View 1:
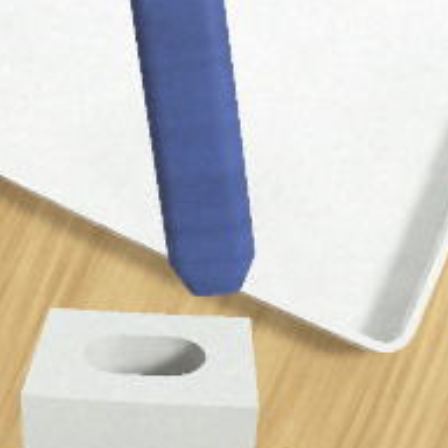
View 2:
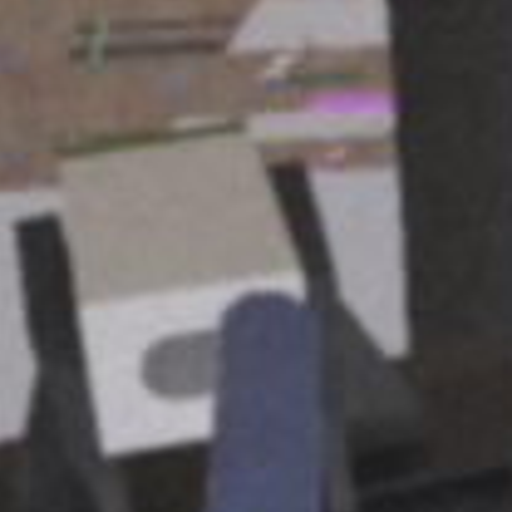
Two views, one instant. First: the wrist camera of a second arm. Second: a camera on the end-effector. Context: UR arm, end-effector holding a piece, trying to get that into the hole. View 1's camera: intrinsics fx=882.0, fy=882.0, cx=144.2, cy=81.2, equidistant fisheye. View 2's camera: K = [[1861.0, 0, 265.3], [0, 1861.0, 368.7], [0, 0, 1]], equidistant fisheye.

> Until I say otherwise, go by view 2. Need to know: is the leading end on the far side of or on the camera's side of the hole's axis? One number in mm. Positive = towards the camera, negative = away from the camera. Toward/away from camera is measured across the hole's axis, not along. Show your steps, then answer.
View 2: leading end at (268, 303), hole at (200, 364)
View 1: leading end at (215, 289), hole at (144, 354)
Let g be the gap along the axis, d the offset away from view 2's camera, and s the offset to the right in view 2
s ≈ 8.6 mm
In view 2 it looks -4.4 mm out along the axis: 0.53 g + 0.85 d - 0.03 s = -4.4
In view 1 it looks 7.6 mm out along the axis: 0.86 g - 0.51 d + 0.04 s = 7.6
Solving: g = 4.0 mm, d = -7.4 mm
Final answer: +7.4

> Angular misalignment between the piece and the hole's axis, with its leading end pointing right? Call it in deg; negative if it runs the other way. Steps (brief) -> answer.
Leading end at (268, 303)
30 mm back along its center line: (264, 467)
If it were straight, that would be at (321, 468)
The difference has a component of 54.7 px left
At about 11.2 px/mm, that's 54.7 / 11.2 = 4.9 mm
Its back end leans asin(4.9 / 30) = 9° that way, so its leading end points right
Final answer: +9

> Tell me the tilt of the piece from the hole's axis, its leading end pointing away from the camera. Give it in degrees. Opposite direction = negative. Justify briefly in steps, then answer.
Leading end at (268, 303)
30 mm back along its center line: (264, 467)
If it were straight, that would be at (321, 468)
The difference has a component of 12.9 px towards the camera
At about 9.06 px/mm, that's 12.9 / 9.06 = 1.4 mm
Its back end leans asin(1.4 / 30) = 3° that way, so its leading end points away from the camera
Final answer: +3

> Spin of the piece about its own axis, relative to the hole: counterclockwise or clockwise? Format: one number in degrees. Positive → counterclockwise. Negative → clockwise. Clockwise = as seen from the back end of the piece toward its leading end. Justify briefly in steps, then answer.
Across its leading end, its midline runs from (239, 302) to (296, 304)
Matched to the hole, that would run from (239, 305) to (296, 301)
So it's rolled about 7° clockwise
Final answer: -7

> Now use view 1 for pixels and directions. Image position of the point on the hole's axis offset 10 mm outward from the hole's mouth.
(147, 271)

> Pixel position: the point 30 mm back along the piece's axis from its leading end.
(181, 30)

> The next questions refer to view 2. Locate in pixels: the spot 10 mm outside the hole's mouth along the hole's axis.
(212, 415)

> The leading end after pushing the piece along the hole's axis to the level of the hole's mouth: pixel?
(262, 284)

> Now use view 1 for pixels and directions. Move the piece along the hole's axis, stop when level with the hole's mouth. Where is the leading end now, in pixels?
(214, 320)

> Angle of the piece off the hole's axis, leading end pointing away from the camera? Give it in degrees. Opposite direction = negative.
-2

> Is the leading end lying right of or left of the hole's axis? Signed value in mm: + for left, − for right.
-7.5

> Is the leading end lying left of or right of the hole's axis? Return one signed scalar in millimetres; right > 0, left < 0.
+7.5
